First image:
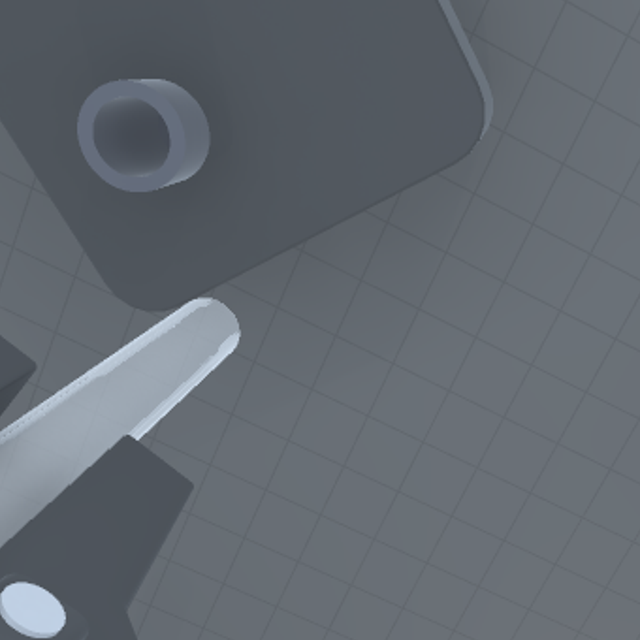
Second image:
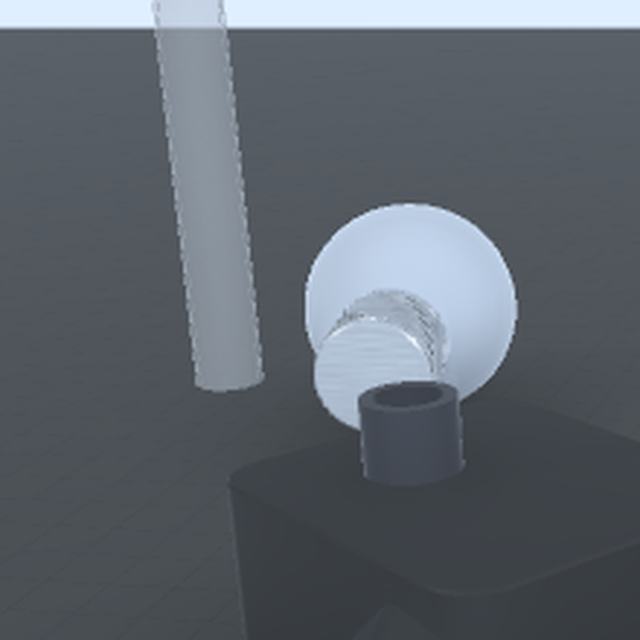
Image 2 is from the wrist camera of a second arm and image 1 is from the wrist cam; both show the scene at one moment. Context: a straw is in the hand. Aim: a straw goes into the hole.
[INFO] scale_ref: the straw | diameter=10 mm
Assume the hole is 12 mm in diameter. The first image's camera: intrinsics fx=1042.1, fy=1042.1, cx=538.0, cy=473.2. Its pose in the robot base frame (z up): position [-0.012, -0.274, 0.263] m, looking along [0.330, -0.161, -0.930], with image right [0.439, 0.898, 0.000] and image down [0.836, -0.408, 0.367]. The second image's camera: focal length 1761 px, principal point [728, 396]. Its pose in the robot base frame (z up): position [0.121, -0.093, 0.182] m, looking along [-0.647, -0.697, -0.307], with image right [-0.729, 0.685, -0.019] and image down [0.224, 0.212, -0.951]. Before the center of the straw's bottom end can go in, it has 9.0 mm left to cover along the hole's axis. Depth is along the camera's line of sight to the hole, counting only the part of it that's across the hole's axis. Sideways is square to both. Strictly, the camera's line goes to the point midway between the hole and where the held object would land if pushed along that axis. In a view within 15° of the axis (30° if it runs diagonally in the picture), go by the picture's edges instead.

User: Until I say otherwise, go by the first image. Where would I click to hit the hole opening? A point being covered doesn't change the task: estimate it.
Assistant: [131, 137]
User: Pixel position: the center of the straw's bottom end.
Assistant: [208, 329]
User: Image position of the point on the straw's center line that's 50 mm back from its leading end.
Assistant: [78, 434]
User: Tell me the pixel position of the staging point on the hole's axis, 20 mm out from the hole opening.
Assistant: [78, 147]
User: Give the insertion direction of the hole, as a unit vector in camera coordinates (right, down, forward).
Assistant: [0.00, -0.37, 0.93]
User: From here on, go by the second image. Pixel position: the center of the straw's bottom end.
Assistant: [230, 381]
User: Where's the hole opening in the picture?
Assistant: [408, 395]
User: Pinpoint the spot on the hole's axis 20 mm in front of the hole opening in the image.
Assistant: [399, 279]
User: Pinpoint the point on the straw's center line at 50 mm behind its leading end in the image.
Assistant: [194, 56]
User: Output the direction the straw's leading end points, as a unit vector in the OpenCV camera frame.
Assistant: [0.02, 0.95, 0.31]
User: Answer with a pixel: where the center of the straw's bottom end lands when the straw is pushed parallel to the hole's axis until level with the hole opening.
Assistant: [236, 435]
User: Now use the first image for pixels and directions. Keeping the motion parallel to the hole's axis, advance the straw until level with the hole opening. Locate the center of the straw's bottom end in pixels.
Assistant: [224, 316]
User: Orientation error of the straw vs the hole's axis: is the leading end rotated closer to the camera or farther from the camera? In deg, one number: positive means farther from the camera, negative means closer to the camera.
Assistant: 0
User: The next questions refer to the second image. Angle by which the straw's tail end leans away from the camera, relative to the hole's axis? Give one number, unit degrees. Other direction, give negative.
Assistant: 0
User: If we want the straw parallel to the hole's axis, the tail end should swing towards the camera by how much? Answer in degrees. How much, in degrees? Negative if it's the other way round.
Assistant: 0
